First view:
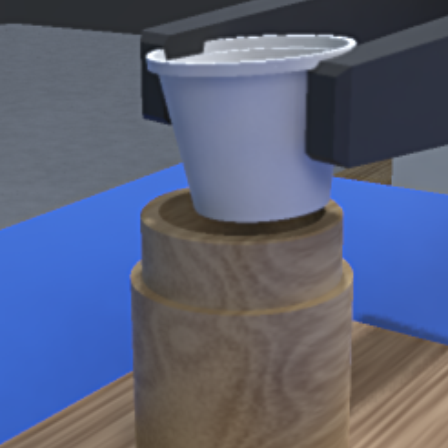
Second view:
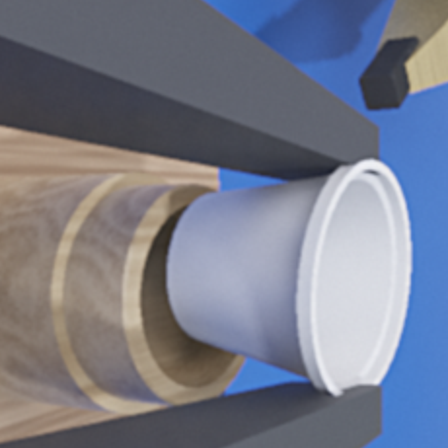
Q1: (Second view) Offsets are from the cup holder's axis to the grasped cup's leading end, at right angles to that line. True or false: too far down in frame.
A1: False
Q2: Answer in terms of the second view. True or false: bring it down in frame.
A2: True
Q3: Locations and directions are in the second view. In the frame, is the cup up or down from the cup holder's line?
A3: It's up from the line in the frame.
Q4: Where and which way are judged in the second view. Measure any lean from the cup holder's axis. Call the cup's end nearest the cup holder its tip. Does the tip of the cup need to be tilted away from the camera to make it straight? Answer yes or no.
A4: yes
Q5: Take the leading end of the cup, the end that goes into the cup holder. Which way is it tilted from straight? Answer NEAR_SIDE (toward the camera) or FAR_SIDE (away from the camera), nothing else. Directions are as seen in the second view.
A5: NEAR_SIDE
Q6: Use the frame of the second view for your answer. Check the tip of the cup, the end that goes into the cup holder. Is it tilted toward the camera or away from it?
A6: Toward the camera
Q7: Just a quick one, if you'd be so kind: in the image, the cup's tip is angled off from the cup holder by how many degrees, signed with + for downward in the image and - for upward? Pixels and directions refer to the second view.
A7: -4°
